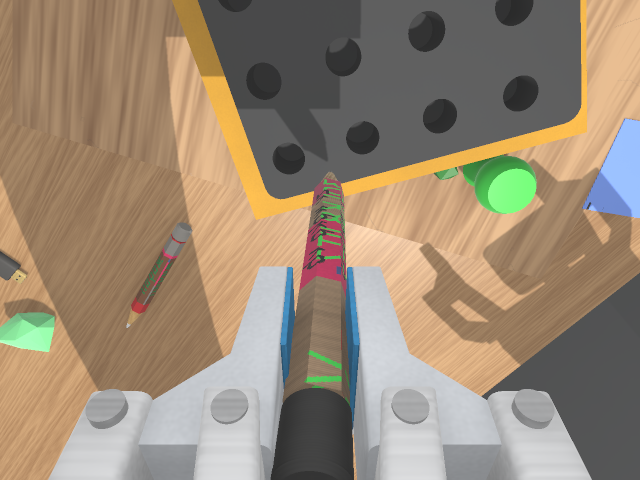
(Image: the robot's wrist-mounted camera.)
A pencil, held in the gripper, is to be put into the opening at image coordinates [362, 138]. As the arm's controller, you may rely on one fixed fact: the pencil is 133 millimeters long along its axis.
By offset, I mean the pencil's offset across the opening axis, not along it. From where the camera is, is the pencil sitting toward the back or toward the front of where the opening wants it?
back
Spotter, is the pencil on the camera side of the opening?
No
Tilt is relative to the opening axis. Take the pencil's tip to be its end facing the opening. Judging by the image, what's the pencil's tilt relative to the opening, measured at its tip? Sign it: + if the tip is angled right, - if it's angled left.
2°
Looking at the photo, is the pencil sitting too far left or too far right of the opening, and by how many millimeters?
Too far left, 15.3 mm
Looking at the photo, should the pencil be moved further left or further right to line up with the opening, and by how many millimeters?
Further right, 15.3 mm
